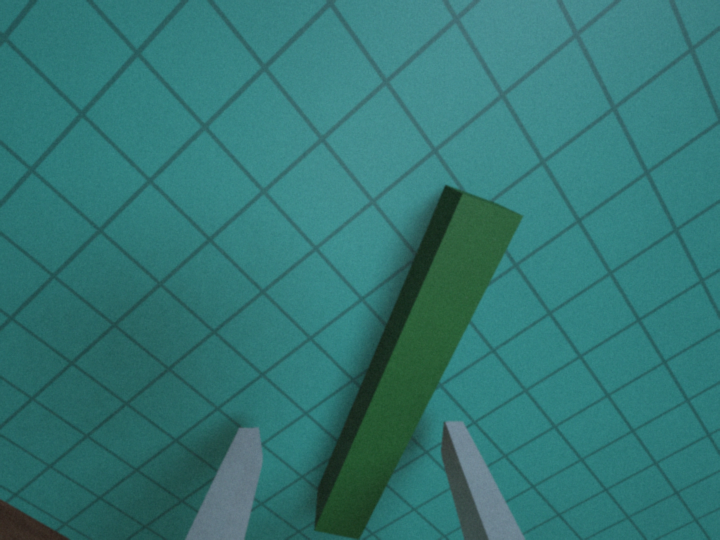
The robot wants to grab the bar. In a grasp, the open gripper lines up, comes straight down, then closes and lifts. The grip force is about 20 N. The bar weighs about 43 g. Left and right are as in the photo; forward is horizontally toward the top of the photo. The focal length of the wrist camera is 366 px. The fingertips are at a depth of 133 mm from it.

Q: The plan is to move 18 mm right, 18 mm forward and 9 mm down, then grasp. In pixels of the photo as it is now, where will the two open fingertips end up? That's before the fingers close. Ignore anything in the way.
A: (309, 384) and (486, 379)

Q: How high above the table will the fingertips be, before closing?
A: 5 mm

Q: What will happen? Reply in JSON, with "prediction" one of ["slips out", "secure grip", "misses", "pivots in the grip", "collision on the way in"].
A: {"prediction": "secure grip"}

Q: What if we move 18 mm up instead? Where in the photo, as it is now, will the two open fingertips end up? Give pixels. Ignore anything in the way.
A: (248, 488) and (456, 480)

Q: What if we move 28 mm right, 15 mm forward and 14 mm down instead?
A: (339, 380) and (508, 375)
